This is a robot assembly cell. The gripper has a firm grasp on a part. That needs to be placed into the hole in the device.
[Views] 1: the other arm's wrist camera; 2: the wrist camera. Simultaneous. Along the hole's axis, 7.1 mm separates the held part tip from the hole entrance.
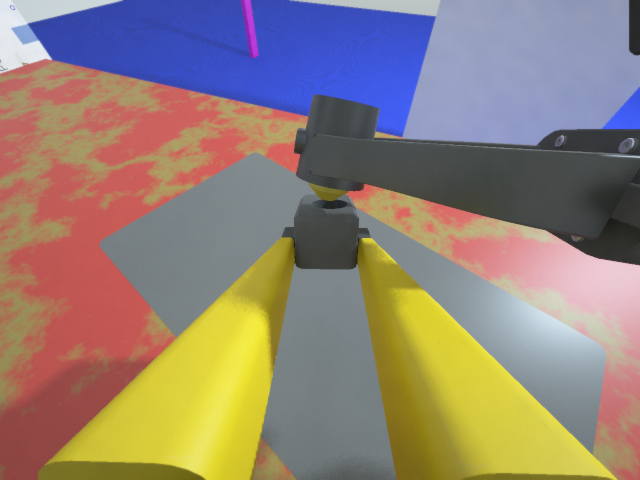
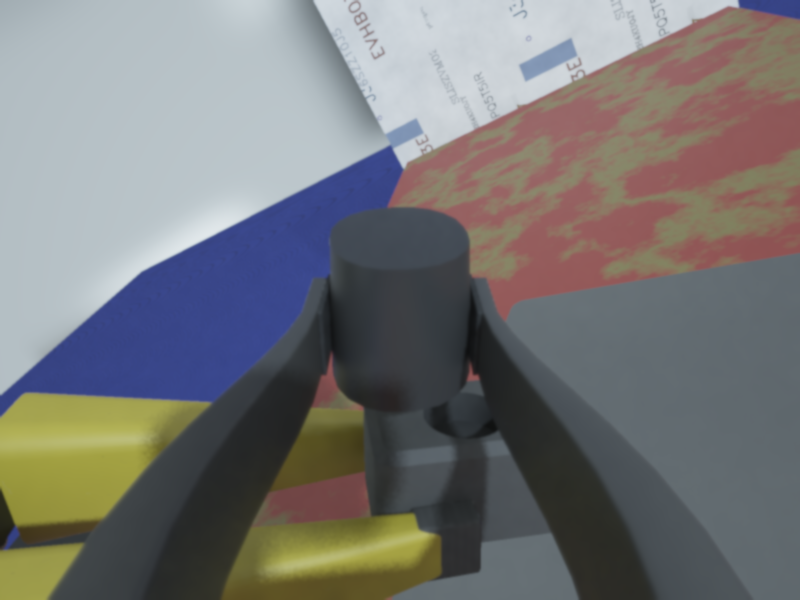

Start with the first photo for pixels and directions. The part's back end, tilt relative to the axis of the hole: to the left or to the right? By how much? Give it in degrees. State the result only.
right, 11°

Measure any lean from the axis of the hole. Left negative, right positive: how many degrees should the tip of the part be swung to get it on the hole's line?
11°

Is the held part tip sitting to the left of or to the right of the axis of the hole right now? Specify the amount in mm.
left, 2 mm

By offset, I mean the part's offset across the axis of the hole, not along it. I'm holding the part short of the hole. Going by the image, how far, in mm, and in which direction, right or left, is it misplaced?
2 mm, left

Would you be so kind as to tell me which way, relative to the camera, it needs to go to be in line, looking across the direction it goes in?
Away from the camera

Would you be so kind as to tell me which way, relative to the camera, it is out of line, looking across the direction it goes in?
Toward the camera

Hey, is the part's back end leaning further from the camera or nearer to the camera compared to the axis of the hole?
nearer

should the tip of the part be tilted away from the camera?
no

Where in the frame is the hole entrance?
(329, 203)

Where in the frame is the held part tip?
(326, 198)

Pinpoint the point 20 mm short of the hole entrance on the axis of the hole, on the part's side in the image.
(330, 166)

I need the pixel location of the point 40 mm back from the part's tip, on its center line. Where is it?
(345, 108)

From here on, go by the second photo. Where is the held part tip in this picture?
(400, 390)

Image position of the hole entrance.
(463, 413)

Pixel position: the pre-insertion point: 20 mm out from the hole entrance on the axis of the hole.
(467, 342)

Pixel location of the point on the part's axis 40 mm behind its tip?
(399, 245)

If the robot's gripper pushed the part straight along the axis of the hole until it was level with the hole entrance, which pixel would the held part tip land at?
(400, 415)

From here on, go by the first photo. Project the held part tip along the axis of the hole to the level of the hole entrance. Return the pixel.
(326, 212)

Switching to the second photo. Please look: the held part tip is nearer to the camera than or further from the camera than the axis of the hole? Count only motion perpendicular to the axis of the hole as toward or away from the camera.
nearer

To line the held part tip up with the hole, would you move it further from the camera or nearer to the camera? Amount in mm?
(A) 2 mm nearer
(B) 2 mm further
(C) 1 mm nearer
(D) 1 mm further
B
